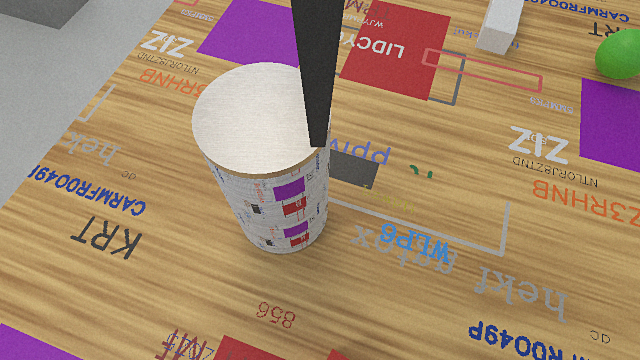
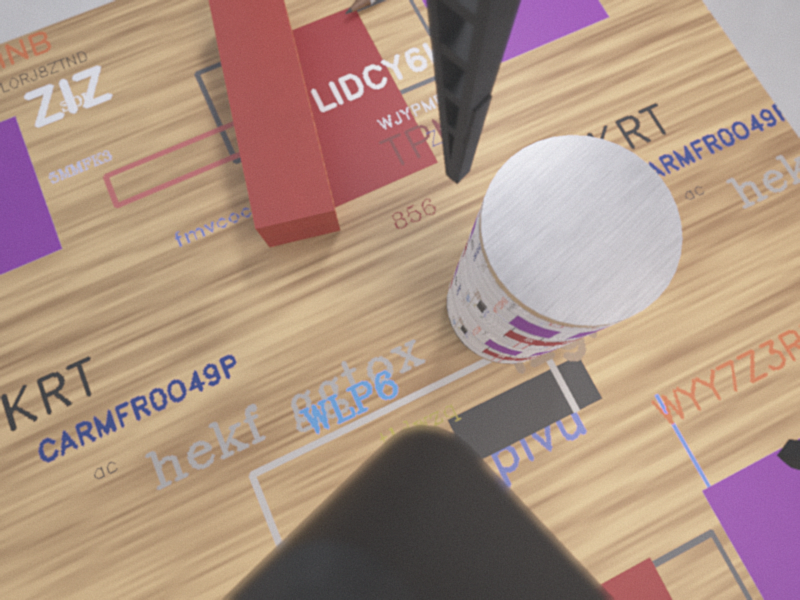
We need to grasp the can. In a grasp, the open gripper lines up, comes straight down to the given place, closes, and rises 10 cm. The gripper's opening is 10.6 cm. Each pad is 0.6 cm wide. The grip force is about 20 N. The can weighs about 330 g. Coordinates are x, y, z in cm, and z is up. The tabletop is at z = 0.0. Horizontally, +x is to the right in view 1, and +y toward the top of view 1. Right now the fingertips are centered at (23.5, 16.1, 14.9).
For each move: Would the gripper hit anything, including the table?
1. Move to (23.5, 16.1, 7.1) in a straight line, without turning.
No.
